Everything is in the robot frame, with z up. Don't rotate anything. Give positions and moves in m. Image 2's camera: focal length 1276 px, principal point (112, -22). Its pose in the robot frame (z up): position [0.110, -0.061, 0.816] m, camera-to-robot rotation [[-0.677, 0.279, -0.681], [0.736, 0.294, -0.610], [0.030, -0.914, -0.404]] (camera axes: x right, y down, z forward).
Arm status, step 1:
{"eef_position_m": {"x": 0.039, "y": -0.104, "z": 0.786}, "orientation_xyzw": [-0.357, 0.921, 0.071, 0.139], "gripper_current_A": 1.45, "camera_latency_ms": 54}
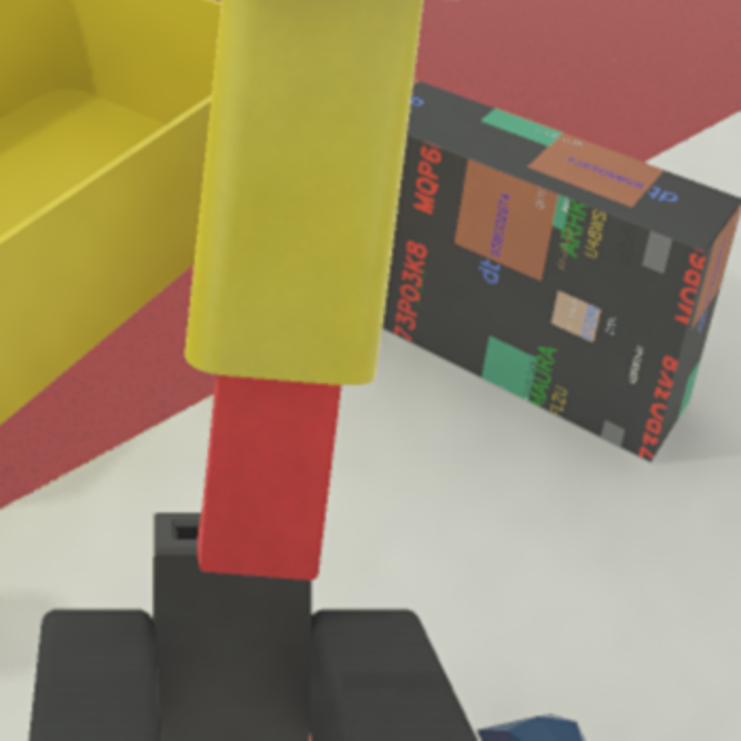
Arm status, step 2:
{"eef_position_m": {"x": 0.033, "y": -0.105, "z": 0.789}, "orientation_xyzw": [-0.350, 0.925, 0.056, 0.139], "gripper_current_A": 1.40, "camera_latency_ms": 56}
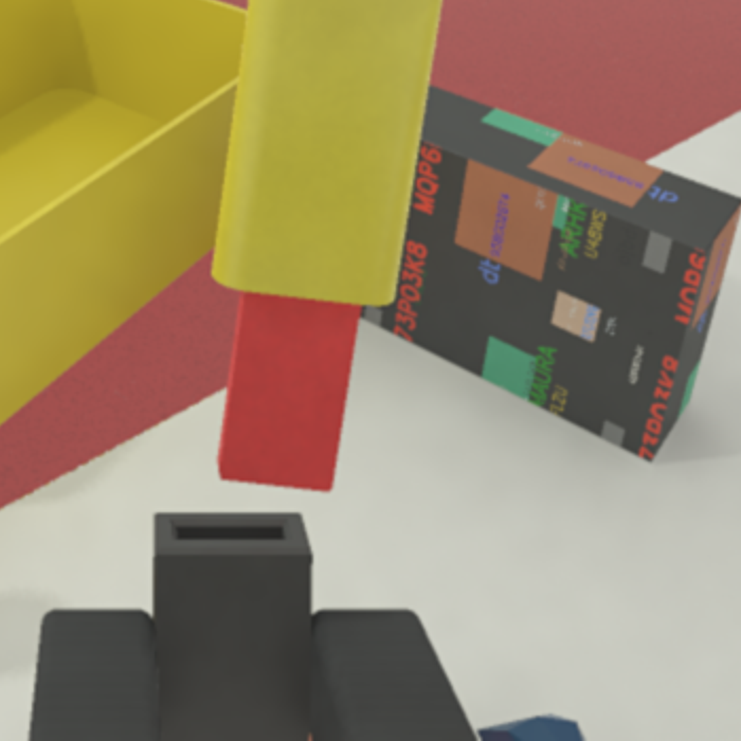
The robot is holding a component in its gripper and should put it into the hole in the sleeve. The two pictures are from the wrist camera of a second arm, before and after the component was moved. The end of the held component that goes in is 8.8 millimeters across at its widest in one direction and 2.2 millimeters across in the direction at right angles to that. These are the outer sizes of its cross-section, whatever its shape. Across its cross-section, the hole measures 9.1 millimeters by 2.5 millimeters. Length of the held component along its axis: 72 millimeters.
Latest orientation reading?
[-0.350, 0.925, 0.056, 0.139]
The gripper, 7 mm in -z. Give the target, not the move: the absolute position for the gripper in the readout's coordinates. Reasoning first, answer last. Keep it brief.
Now at {"x": 0.033, "y": -0.105, "z": 0.789}
Move by {"x": 0.000, "y": 0.000, "z": -0.007}
x: 0.033 + 0.000 = 0.033
y: -0.105 + 0.000 = -0.105
z: 0.789 - 0.007 = 0.782
Answer: {"x": 0.033, "y": -0.105, "z": 0.782}
